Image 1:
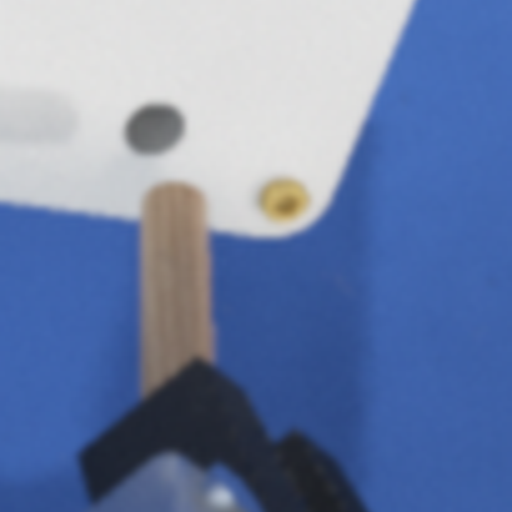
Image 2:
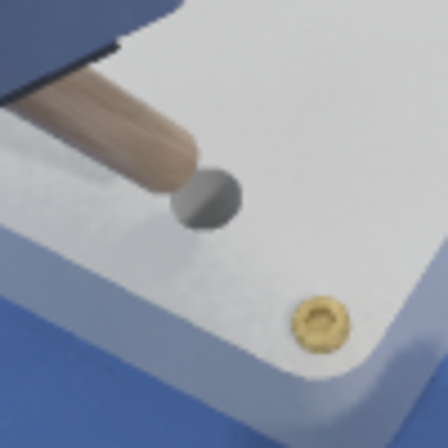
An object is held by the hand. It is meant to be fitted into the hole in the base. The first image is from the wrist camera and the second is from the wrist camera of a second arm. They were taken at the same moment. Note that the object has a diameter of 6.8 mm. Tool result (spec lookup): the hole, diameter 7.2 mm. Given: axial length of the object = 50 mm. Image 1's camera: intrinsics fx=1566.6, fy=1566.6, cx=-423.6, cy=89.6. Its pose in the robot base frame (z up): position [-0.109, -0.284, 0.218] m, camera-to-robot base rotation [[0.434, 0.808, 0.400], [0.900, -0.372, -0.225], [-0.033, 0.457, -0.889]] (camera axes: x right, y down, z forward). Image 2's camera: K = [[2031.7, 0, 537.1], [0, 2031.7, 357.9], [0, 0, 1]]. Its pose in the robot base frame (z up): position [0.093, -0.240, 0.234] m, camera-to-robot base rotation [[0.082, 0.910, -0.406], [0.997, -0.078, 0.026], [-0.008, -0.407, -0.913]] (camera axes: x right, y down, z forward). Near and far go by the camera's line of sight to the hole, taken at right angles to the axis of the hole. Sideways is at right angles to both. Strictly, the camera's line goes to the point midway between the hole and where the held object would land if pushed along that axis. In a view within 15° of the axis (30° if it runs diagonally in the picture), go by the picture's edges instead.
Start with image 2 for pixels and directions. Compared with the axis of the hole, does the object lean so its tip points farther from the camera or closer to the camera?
farther
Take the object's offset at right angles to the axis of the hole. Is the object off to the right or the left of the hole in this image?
The left
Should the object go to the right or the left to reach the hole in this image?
The right
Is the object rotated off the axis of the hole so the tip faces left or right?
right
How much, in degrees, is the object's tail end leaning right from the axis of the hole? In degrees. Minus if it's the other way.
-21
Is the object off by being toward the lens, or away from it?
Toward the lens, 1.5 mm.
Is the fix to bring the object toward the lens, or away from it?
Away from the lens, 1.5 mm.
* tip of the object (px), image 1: (174, 200)
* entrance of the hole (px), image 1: (154, 129)
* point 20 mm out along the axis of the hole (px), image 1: (211, 221)
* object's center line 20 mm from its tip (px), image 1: (176, 344)
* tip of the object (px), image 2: (167, 161)
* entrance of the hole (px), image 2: (206, 198)
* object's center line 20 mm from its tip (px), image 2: (51, 89)
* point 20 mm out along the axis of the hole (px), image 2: (171, 91)
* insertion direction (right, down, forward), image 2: [0.01, 0.41, 0.91]
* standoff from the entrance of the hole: 11.4 mm
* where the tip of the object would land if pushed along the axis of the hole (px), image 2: (188, 218)
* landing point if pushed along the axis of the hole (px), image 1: (144, 149)
